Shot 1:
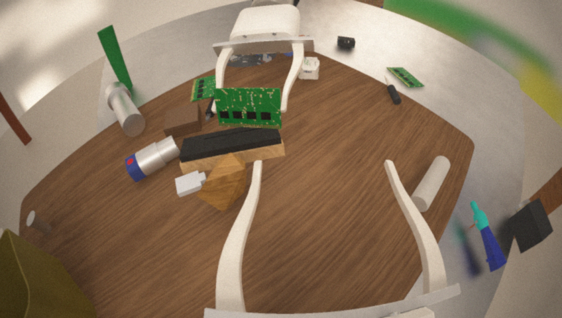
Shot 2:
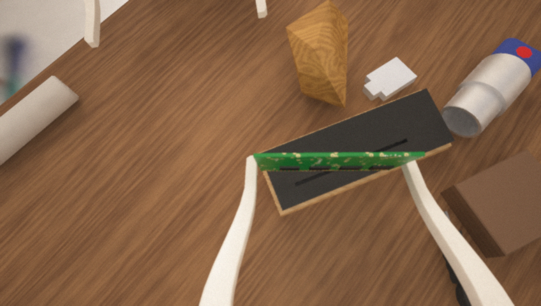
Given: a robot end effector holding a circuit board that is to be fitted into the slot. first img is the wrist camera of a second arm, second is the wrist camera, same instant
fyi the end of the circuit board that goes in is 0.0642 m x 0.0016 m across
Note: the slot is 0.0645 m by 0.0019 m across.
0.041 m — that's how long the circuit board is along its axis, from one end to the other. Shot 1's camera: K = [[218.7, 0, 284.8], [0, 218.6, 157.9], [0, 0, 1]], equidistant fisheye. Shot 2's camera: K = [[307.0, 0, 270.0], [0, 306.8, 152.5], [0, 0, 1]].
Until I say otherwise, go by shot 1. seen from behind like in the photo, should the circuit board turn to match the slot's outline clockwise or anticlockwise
anticlockwise
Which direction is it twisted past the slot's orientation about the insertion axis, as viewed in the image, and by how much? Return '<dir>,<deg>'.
clockwise,21.7
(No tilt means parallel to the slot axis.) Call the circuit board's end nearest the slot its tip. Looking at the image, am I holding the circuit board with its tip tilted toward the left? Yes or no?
Yes
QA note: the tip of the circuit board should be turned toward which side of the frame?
Right
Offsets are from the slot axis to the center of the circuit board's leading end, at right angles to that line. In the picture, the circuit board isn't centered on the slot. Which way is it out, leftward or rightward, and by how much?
Rightward, 16 mm
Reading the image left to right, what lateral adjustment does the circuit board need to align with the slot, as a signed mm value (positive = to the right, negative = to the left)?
-16 mm
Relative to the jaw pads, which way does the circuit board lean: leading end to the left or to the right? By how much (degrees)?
Left, 2.4 degrees
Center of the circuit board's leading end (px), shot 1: (249, 127)
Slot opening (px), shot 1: (234, 133)
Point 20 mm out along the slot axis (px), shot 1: (230, 115)
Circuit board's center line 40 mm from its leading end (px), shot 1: (244, 89)
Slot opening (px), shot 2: (351, 162)
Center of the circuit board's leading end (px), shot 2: (324, 169)
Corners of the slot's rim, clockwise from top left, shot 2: (295, 182), (404, 138), (406, 142), (297, 186)
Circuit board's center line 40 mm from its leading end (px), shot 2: (337, 155)
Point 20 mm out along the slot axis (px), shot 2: (362, 154)
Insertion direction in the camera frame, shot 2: [0.01, 0.20, 0.98]
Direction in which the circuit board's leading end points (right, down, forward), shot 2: [0.04, 0.19, 0.98]
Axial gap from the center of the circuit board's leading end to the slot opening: 5 mm
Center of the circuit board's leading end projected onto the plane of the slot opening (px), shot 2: (322, 170)
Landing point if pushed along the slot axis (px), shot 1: (250, 130)
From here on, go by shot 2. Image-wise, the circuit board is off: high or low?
Low
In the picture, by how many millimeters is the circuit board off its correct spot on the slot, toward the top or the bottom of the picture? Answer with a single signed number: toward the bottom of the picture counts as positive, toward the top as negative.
+5 mm
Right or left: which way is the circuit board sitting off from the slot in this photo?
left
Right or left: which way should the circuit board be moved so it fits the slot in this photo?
right
